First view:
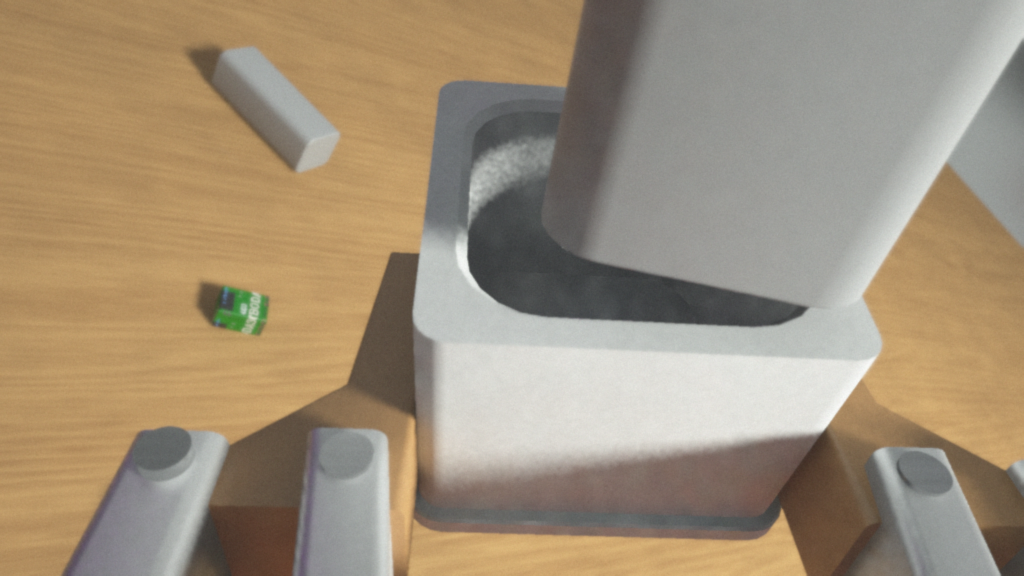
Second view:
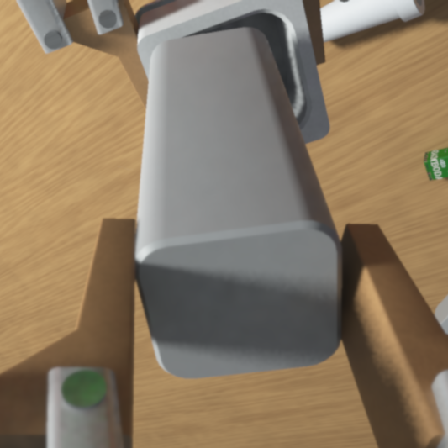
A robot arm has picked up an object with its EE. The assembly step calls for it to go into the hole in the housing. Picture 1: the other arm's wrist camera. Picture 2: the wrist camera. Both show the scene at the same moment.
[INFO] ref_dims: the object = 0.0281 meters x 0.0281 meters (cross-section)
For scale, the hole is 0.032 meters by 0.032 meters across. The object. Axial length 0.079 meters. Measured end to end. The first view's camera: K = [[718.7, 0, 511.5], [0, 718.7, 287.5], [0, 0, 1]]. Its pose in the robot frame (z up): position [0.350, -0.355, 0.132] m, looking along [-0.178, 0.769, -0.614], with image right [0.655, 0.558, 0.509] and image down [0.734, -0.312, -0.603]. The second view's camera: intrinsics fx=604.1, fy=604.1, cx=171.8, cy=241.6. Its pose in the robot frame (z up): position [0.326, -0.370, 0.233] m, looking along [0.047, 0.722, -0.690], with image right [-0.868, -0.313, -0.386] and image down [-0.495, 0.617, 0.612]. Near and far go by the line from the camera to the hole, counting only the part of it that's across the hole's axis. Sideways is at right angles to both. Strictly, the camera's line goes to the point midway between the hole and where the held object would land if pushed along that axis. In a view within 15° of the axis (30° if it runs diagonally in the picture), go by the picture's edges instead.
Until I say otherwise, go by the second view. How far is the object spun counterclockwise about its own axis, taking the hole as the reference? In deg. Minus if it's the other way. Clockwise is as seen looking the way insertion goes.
-9.9
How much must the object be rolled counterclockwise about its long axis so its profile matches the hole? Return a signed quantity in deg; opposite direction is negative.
9.9
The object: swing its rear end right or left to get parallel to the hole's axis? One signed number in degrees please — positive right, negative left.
3.5
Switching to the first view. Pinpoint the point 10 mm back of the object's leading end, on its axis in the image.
(730, 101)
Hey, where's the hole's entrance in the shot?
(627, 195)
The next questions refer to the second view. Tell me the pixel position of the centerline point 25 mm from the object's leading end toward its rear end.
(219, 136)
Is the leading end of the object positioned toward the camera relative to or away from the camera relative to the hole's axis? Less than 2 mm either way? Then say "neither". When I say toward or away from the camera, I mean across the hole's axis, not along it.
toward
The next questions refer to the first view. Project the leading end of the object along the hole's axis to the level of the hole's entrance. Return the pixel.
(686, 220)
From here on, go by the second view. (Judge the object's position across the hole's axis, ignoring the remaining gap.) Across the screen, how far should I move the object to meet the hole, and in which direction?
5 mm to the right
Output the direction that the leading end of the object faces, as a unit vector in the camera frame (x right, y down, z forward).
[0.00, -0.60, 0.80]
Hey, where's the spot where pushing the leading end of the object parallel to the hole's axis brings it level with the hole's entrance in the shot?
(212, 85)
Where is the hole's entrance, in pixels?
(237, 90)
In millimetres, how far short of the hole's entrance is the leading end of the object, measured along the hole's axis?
3 mm
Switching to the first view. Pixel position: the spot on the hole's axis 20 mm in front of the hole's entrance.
(675, 4)
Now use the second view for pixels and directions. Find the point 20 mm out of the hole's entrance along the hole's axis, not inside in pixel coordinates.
(248, 118)
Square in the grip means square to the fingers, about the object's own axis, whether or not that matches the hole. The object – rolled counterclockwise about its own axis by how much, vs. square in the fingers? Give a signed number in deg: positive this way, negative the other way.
12.6
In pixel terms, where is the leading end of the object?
(213, 89)
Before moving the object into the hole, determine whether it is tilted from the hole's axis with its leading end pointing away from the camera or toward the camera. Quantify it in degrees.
toward, 4.5°
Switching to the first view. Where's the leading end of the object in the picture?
(694, 196)
